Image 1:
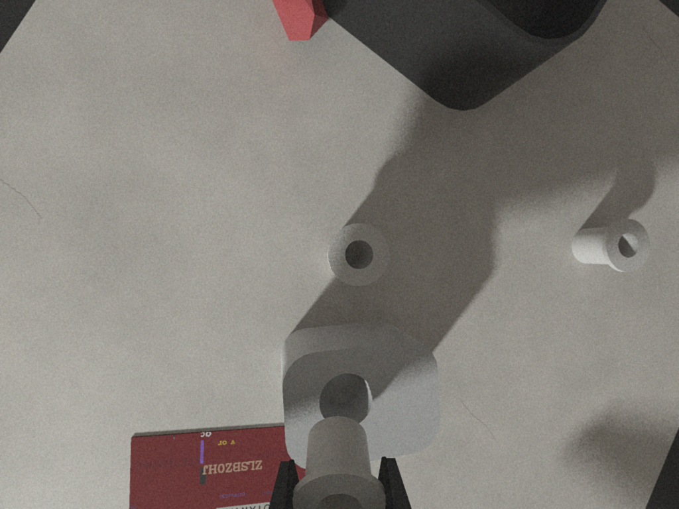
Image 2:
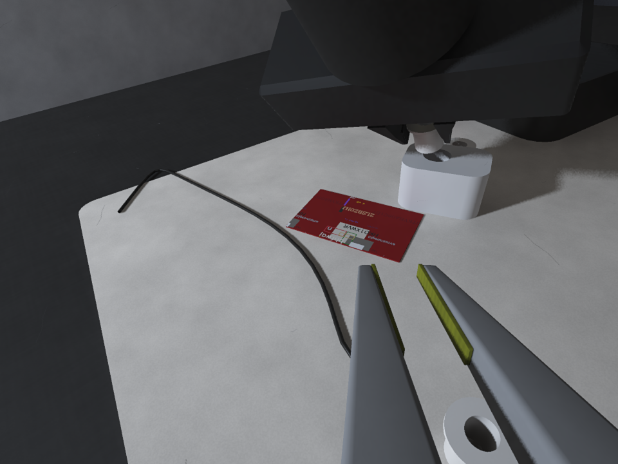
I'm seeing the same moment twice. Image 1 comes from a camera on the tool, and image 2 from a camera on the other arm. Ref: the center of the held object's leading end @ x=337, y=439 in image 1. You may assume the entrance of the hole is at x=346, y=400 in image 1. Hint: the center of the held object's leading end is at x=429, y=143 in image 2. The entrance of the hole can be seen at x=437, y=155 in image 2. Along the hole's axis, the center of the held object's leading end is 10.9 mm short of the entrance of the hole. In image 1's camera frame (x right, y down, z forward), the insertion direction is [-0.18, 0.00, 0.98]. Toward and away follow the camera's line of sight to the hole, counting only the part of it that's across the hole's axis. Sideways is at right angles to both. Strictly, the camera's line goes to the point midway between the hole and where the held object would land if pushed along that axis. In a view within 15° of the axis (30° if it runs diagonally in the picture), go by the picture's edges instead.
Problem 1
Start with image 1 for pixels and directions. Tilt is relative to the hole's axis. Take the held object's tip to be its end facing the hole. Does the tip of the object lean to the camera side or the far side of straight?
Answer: It leans to the camera side, by 14°.
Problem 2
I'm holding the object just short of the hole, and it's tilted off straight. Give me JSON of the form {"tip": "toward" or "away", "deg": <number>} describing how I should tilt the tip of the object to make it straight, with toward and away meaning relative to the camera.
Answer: {"tip": "away", "deg": 14}
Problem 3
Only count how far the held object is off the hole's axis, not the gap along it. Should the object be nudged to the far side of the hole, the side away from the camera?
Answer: No
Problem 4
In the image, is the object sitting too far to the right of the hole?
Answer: No
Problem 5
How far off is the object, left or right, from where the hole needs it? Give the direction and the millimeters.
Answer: 8 mm left
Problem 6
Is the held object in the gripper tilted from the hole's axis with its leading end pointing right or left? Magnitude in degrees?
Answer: right, 15 degrees
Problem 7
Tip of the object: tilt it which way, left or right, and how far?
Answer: 15° to the left
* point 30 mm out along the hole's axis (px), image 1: x=371, y=453
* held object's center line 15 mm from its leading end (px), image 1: x=338, y=487
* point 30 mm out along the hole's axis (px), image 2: x=444, y=113
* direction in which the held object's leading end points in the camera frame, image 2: [0.36, 0.58, 0.74]
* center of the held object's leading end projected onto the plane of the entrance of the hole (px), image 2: x=427, y=158
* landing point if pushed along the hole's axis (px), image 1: x=331, y=421
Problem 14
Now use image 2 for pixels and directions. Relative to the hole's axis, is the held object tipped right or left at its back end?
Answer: left
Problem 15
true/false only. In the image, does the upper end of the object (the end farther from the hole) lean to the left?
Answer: true
